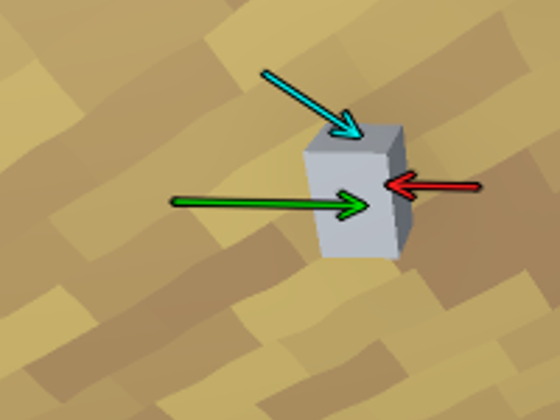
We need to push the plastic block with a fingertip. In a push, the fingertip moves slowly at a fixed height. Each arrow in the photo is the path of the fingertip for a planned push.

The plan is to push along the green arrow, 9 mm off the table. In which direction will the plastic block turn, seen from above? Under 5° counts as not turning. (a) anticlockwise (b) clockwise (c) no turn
a
